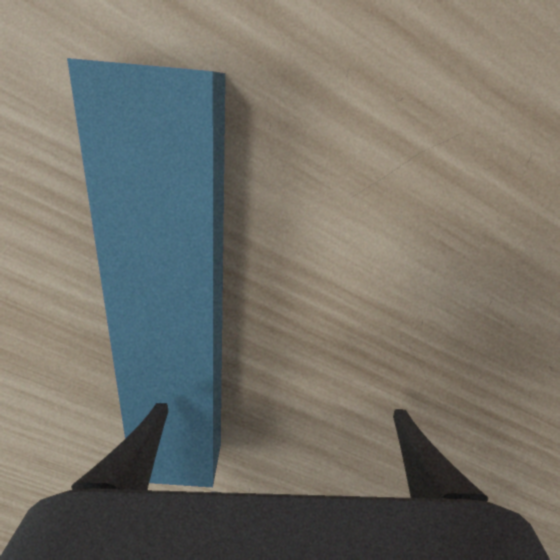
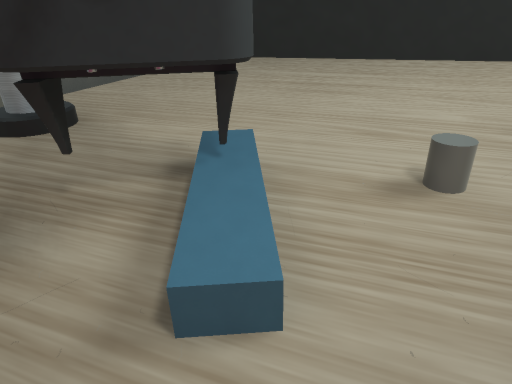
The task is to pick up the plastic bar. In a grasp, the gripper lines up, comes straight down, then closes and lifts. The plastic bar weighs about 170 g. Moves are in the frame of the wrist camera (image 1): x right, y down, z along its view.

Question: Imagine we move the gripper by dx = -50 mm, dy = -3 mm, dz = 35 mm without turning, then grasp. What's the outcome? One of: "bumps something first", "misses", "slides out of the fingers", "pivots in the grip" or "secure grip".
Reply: secure grip

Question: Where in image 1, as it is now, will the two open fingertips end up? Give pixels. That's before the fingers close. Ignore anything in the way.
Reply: [86, 377] and [270, 381]

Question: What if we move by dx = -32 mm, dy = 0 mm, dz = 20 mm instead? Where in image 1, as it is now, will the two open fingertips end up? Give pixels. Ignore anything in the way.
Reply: [109, 392] and [309, 398]

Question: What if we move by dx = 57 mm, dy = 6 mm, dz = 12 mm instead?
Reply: [306, 412] and [517, 418]

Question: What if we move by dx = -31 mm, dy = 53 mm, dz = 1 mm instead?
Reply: [92, 537] and [316, 544]

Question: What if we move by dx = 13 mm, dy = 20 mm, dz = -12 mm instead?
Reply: [193, 472] and [437, 479]
